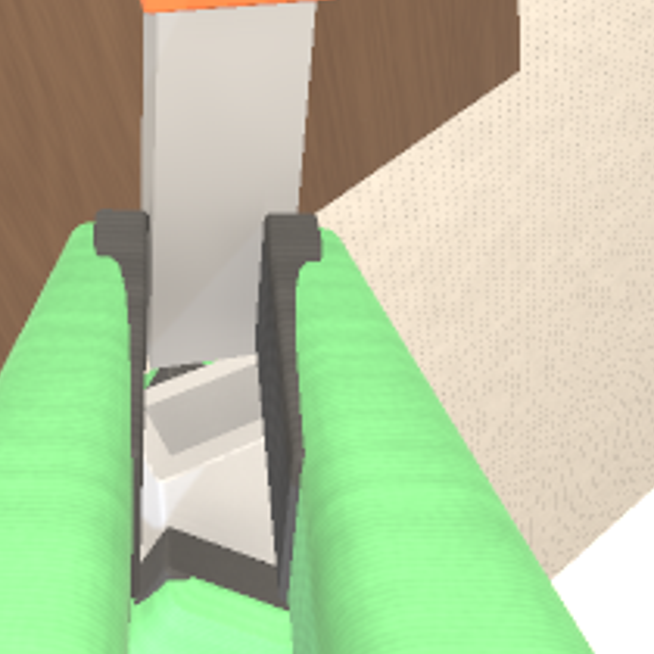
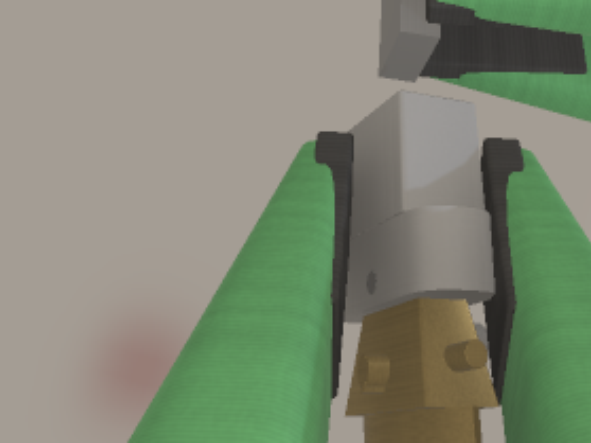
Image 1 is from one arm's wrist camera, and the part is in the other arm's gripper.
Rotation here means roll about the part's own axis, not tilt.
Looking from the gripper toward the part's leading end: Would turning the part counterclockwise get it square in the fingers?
yes

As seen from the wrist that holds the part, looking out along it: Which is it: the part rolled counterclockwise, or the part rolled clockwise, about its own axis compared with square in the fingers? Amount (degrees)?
clockwise, 25 degrees

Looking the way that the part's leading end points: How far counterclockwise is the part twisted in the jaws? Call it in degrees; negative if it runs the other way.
-25
